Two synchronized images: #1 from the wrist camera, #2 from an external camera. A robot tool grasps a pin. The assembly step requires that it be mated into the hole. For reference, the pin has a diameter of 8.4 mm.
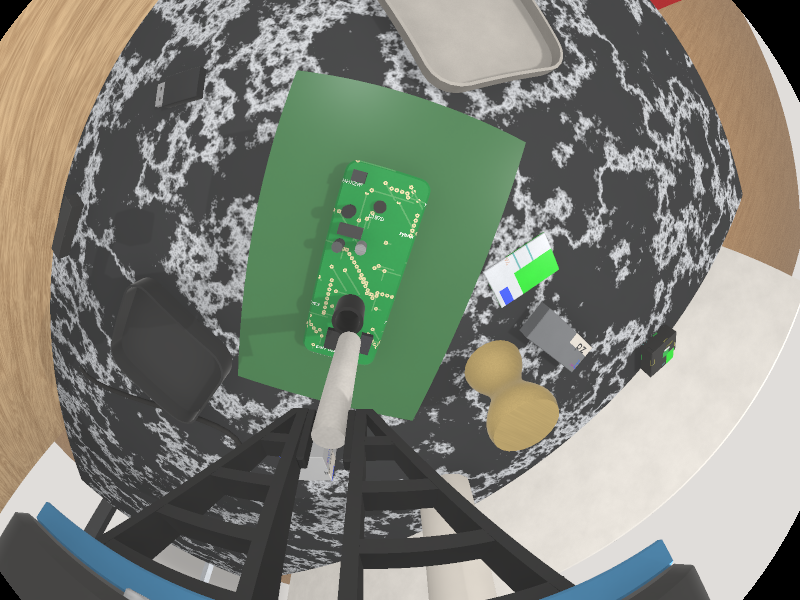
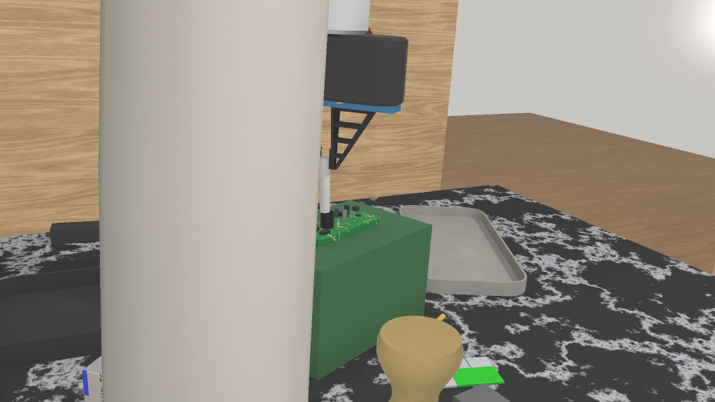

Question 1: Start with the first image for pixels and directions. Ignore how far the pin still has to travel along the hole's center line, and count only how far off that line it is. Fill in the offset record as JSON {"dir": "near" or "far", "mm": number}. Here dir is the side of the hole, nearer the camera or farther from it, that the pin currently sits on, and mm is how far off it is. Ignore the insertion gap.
{"dir": "far", "mm": 6.6}
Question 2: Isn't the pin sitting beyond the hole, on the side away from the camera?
Yes
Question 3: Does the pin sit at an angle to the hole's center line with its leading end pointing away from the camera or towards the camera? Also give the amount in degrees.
towards, 1°
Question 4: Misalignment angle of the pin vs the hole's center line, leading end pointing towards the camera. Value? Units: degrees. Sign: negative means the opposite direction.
+1
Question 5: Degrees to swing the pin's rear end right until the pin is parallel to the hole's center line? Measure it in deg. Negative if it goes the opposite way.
+1
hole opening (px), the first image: (347, 321)
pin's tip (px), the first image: (349, 341)
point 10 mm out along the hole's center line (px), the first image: (344, 334)
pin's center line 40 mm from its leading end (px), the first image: (331, 420)
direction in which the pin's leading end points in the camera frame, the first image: [0.02, -0.39, 0.92]
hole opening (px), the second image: (327, 212)
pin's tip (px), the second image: (324, 211)
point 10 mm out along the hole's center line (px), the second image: (328, 200)
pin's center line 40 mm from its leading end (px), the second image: (325, 164)
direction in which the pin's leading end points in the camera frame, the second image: [-0.02, 0.95, 0.30]
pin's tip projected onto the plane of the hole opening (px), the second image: (324, 214)
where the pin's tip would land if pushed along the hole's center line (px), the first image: (350, 338)
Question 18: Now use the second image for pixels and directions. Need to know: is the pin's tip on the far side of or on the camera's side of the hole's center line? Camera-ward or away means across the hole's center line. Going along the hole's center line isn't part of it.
camera's side
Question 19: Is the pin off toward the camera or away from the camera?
toward the camera
